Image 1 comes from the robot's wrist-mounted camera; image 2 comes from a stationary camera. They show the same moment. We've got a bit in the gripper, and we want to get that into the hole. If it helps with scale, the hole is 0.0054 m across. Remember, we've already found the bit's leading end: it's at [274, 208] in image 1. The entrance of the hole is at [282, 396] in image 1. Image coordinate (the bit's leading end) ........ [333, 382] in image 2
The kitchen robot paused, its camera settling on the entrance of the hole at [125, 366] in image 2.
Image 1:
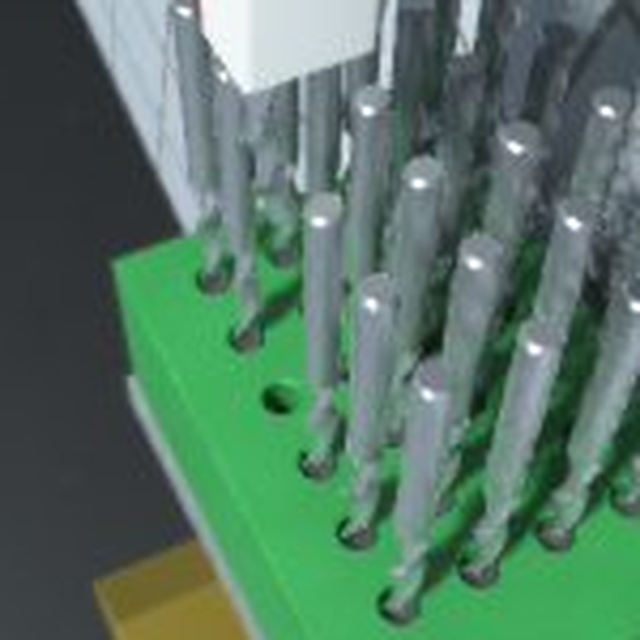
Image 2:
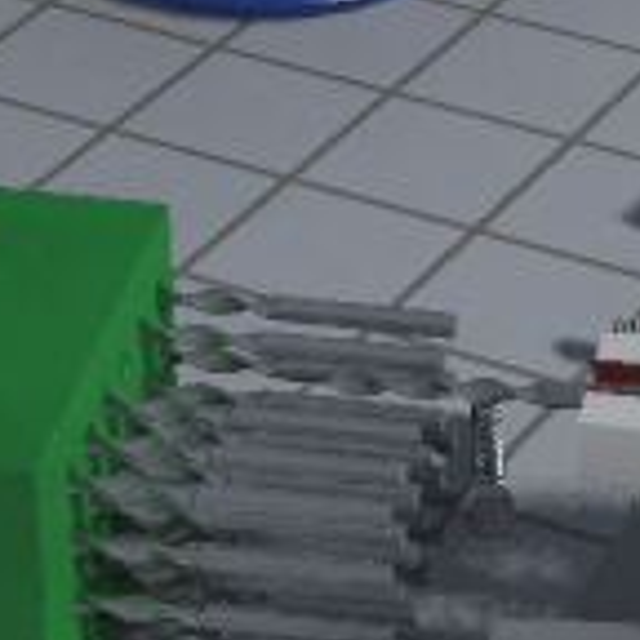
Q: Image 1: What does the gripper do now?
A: Swing the bit's tail end 4° to the right and 14° away from the viewer, pivoting on its leading end. Move the bit 4.6 mm toward the viewer. Then push it straight in.
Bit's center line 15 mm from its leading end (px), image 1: [262, 145]
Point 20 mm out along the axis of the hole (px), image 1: [280, 313]
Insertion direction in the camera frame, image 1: [0.00, 0.53, 0.85]
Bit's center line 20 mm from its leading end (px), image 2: [442, 388]
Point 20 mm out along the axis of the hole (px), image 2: [240, 378]
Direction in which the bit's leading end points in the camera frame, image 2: [-0.93, -0.09, 0.37]
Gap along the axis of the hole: 35.1 mm
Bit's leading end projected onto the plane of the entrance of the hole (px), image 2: [131, 360]
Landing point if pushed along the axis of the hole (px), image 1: [278, 370]
